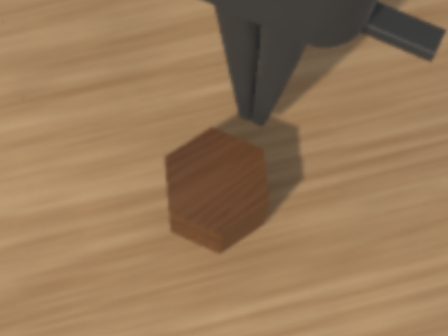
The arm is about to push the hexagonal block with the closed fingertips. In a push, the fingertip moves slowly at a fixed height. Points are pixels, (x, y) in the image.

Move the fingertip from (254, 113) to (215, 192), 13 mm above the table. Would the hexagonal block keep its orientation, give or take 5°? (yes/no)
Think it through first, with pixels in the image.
In the image, it goes mostly down.
The center of mass is at (215, 191).
The push's line passes through the center of mass.
Pushing down, through the center of mass, slides it with almost no turn.
Answer: yes
